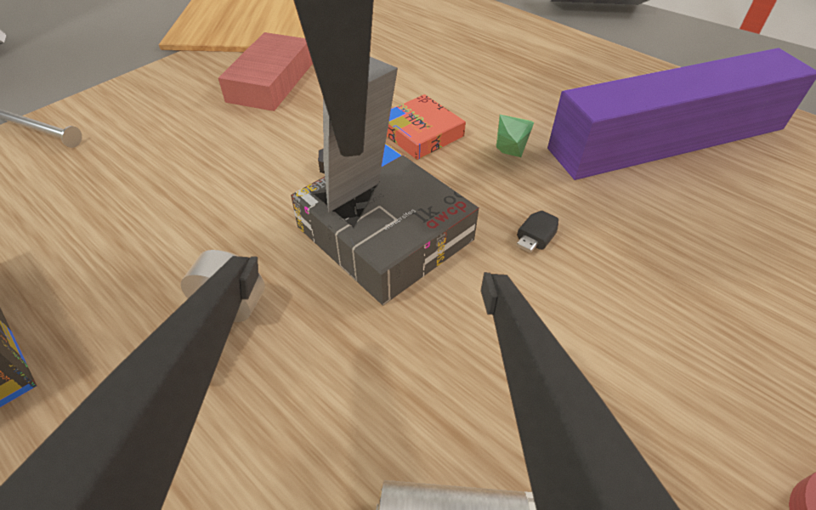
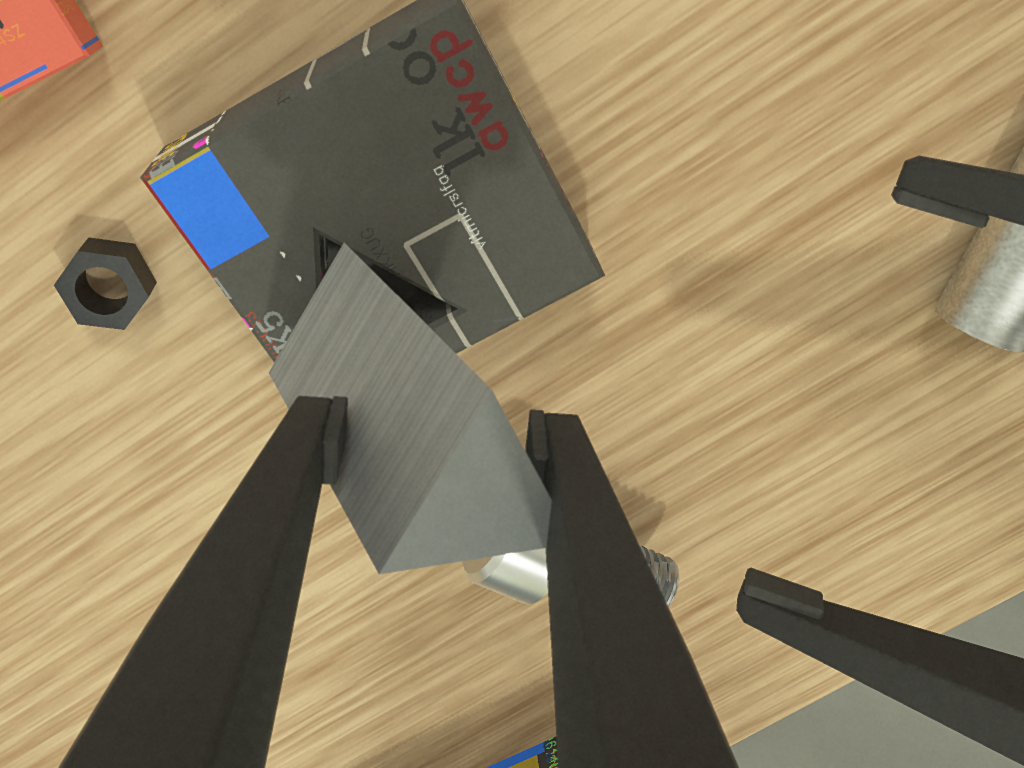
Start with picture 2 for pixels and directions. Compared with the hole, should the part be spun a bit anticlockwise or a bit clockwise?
anticlockwise
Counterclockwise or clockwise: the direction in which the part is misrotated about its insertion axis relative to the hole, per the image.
clockwise
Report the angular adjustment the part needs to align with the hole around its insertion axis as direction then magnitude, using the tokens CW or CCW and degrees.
CCW 33
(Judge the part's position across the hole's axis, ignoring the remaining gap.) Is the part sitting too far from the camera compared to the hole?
Yes
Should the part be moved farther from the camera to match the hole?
No
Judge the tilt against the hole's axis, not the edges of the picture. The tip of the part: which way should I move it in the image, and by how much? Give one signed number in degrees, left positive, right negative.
-17°
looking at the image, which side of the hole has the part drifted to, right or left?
left
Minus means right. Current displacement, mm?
4 mm
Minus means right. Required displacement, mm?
-4 mm
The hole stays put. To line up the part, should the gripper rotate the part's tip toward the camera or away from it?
Rotate the tip 6° toward the camera.
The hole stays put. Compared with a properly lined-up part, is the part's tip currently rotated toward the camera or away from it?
The tip is rotated 6° away from the camera.
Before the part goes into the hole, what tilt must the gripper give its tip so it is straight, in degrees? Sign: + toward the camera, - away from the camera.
+6°
